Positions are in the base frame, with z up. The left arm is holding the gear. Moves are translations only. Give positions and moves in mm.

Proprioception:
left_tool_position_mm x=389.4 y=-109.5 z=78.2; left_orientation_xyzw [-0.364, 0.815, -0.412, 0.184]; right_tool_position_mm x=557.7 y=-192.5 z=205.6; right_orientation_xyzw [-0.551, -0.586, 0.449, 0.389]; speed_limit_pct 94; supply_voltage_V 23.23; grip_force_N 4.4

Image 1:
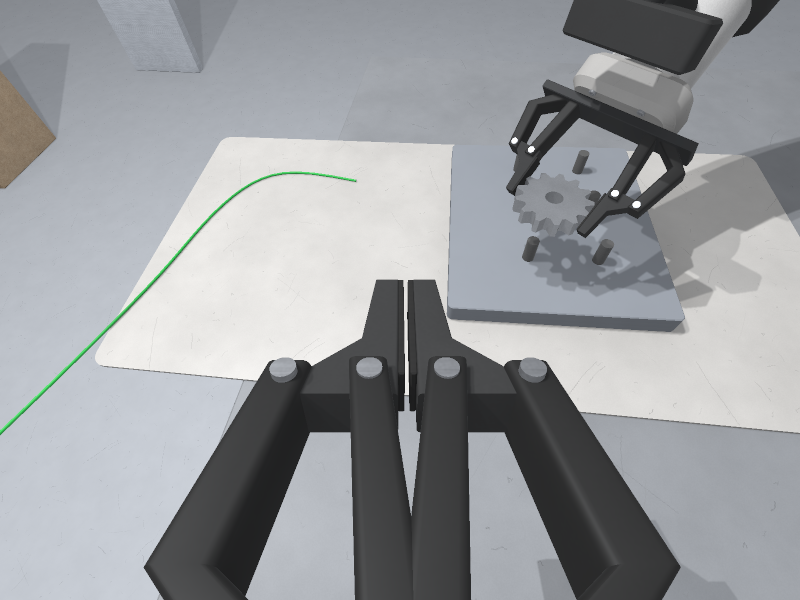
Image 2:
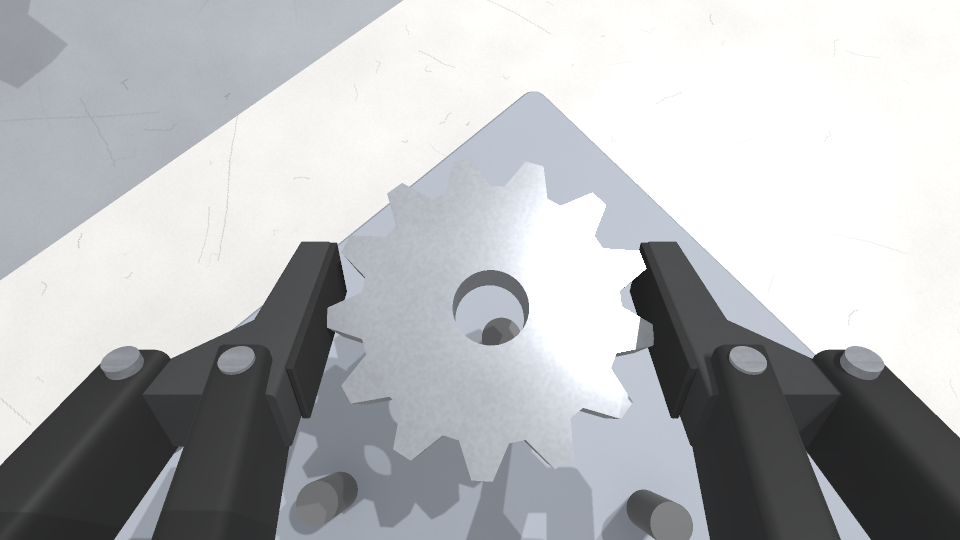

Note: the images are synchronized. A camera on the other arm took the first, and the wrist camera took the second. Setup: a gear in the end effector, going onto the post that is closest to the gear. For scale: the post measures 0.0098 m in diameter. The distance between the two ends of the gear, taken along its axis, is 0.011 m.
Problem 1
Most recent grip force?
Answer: 4.4 N
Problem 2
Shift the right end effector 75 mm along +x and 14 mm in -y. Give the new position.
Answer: x=632.7 y=-206.5 z=205.6
